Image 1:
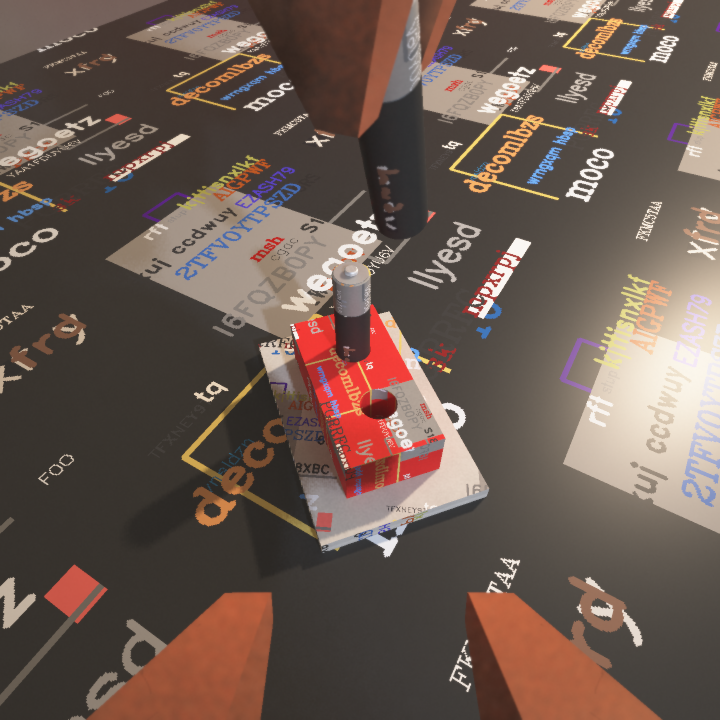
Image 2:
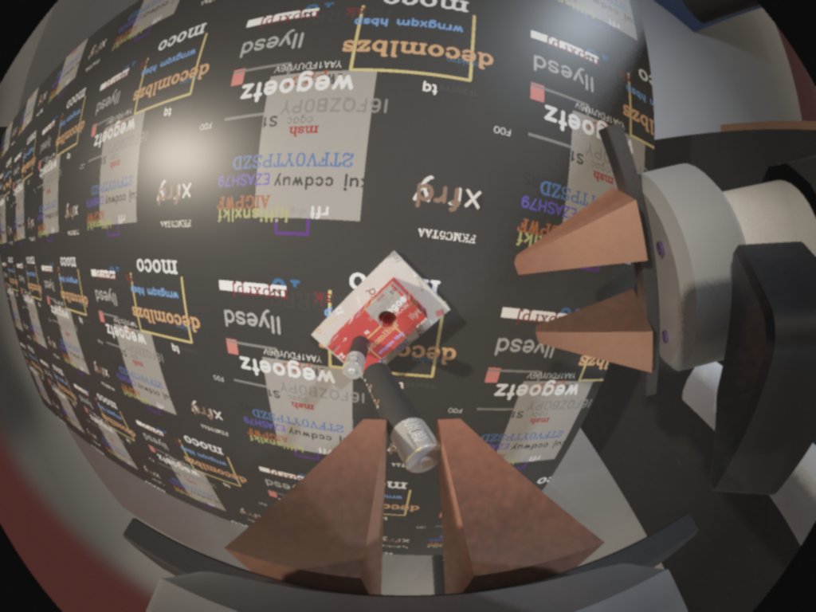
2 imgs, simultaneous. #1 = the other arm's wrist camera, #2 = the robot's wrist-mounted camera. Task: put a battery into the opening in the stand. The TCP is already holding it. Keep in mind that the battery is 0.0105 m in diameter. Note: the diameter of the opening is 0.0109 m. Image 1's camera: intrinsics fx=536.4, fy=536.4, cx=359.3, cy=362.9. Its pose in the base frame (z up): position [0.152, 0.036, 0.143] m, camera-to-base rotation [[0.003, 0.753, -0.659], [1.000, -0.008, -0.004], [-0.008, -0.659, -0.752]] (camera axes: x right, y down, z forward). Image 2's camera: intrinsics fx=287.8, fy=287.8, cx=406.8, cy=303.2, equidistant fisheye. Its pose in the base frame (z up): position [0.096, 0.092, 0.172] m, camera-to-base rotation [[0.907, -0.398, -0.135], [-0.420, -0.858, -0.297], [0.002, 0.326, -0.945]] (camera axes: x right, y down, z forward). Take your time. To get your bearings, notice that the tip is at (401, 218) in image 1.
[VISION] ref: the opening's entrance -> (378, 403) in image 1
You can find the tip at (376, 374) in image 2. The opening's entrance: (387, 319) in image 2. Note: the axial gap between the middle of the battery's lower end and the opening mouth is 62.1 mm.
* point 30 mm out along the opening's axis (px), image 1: (380, 329)
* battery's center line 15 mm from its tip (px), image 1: (394, 163)
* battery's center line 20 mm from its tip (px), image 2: (393, 406)
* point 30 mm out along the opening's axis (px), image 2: (383, 343)
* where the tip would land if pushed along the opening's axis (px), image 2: (386, 313)
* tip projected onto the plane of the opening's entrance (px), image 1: (390, 407)
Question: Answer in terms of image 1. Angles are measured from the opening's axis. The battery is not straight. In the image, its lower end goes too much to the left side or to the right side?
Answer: right
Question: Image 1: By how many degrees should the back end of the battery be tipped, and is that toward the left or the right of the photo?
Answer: 7°, toward the right.
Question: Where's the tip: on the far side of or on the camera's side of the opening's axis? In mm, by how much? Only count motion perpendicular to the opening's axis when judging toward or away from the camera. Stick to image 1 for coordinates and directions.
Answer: 1.2 mm to the camera's side
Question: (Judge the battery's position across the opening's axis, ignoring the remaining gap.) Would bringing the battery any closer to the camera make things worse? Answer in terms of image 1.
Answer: Yes
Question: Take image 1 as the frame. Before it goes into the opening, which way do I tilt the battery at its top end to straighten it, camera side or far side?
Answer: Far side
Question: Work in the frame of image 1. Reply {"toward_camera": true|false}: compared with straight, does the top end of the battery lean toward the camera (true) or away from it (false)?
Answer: {"toward_camera": true}
